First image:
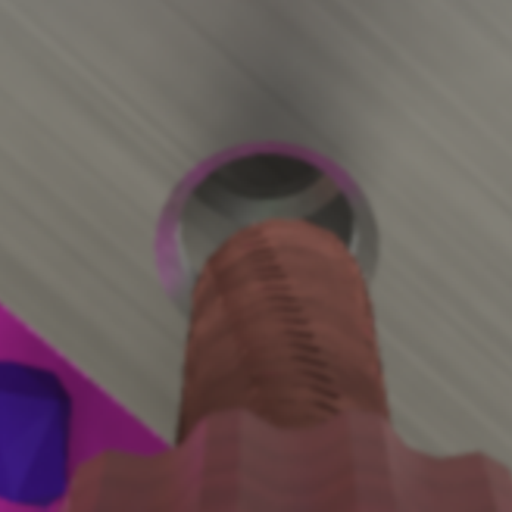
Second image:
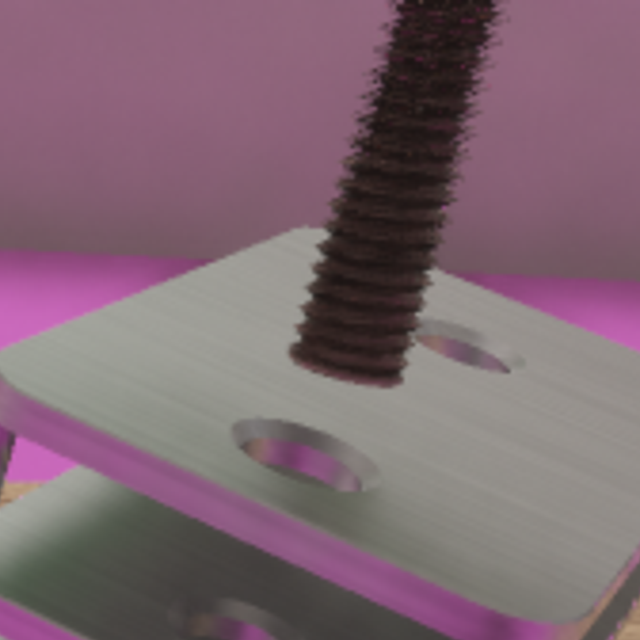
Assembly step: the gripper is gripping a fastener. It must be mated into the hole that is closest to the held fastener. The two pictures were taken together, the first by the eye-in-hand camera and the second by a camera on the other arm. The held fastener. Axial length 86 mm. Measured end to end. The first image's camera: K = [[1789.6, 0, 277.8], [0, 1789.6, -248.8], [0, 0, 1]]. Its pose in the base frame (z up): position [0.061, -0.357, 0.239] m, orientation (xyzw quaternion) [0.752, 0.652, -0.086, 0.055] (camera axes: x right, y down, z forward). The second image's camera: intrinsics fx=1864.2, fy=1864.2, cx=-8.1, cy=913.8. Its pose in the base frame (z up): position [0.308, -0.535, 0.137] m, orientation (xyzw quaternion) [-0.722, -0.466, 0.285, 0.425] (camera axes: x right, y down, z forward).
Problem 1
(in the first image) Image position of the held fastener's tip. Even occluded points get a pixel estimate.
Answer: [281, 305]
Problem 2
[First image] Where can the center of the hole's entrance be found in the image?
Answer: [267, 247]
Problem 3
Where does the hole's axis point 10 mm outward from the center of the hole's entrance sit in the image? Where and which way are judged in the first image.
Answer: [268, 297]
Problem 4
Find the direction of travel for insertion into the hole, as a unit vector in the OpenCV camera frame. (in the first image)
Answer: [-0.01, -0.17, 0.98]
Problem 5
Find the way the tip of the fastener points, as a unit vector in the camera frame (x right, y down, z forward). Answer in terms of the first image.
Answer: [0.00, -0.02, 1.00]
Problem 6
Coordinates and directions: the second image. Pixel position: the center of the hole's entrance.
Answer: [305, 453]
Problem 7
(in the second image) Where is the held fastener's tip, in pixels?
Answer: [344, 371]
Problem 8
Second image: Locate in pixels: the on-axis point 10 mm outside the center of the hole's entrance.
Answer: [331, 383]
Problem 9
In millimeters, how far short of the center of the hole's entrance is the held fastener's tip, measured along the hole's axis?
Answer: 11.7 mm
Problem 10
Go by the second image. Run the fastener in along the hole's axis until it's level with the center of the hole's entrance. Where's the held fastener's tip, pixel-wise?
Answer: [313, 454]
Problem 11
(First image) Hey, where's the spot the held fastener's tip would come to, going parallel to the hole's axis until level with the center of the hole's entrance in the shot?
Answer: [279, 245]
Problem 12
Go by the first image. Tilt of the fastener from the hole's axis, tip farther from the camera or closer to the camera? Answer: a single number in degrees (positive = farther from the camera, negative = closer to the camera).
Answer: 8.8
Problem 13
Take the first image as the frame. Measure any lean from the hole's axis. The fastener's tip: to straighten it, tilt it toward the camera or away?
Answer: Toward, by 8.8°.
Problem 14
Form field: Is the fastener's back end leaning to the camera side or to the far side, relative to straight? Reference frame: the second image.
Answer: The back end leans 7.5° to the far side.
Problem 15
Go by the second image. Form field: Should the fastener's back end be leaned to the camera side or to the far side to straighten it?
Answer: The back end should be leaned 7.5° to the camera side.
